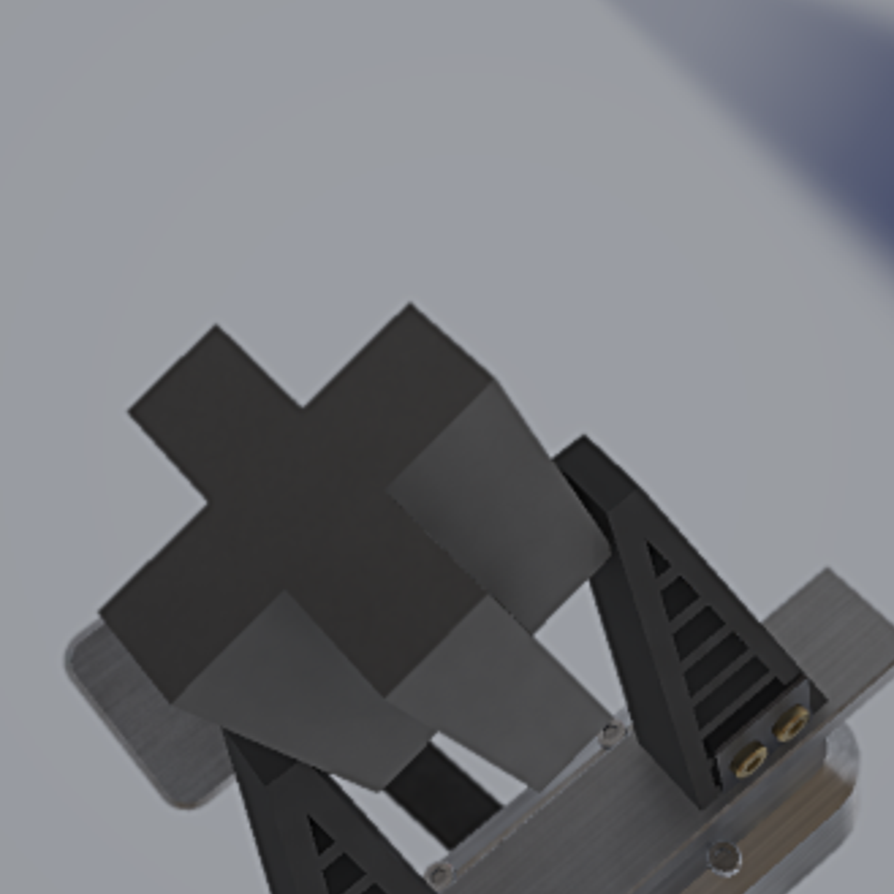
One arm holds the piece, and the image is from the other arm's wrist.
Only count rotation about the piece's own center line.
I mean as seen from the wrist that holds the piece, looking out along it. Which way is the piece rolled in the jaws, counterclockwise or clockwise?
clockwise

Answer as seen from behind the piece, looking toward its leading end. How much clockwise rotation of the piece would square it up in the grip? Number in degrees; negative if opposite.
-3
